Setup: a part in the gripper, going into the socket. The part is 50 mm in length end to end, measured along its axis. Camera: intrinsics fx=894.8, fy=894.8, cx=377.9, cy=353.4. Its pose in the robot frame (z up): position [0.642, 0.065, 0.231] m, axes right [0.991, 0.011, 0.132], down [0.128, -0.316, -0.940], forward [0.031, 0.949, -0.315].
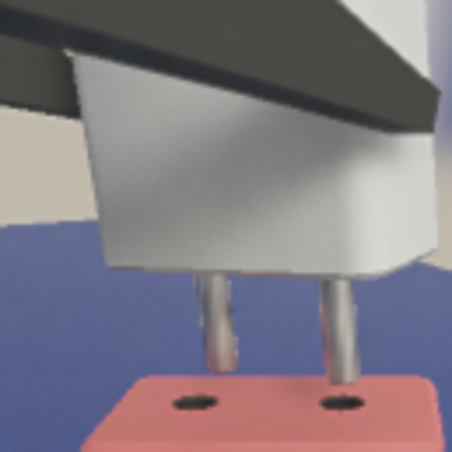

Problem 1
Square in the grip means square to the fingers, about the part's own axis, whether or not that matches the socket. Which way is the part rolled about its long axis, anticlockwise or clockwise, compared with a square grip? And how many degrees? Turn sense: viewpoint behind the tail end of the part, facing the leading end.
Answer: Anticlockwise, 12 deg
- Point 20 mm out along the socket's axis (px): [262, 249]
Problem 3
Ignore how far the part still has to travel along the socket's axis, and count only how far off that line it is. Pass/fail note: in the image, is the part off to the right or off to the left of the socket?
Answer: Off to the right
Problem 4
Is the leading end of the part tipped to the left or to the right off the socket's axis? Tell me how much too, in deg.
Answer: Right, 4 deg
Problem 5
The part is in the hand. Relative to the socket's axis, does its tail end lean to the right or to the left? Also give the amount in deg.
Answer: Left, 4 deg
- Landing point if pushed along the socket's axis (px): [281, 398]
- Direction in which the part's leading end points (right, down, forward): [0.07, 0.96, 0.28]
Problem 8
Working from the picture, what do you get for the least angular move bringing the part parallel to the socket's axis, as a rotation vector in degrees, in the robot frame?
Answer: [0, 4, 0]
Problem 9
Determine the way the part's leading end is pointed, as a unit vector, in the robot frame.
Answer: [0.21, -0.03, -0.98]
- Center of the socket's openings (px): [268, 402]
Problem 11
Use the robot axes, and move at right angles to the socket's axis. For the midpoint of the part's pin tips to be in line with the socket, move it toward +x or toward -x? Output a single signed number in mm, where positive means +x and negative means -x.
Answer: -1.5
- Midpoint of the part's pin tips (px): [281, 375]
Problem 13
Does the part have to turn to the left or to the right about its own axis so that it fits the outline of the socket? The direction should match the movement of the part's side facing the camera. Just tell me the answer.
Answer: Right
